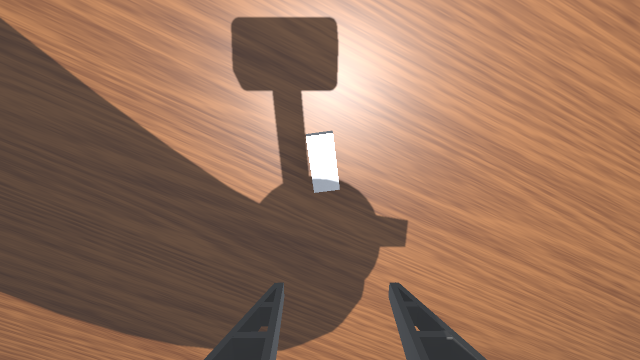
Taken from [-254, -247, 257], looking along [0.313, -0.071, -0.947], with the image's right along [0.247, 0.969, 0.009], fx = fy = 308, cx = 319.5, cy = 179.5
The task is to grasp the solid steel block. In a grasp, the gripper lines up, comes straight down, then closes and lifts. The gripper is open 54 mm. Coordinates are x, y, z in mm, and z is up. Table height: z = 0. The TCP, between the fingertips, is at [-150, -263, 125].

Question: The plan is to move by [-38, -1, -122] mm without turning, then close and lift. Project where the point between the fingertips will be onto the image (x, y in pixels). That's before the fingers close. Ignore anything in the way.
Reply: [316, 160]

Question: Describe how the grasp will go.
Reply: It's held firmly, and lifts cleanly.
